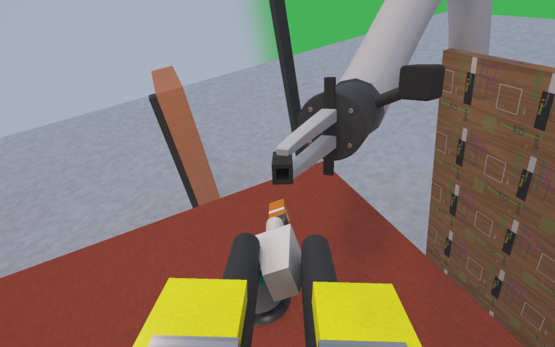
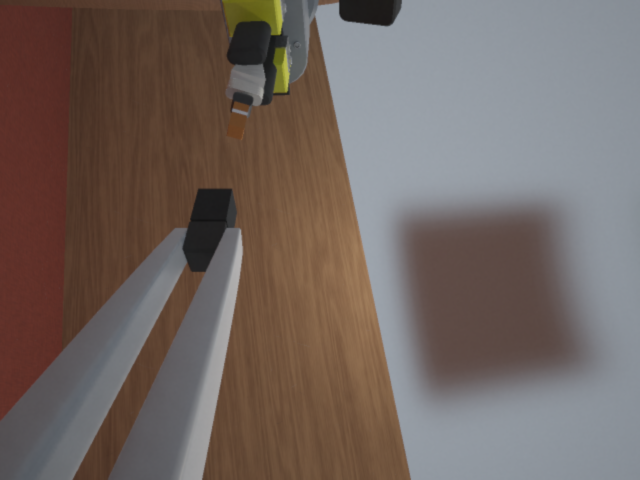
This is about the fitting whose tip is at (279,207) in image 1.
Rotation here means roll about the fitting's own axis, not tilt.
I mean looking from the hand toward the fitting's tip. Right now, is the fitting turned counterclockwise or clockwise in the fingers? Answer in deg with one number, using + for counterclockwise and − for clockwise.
+21

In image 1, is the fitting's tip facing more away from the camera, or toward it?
Away
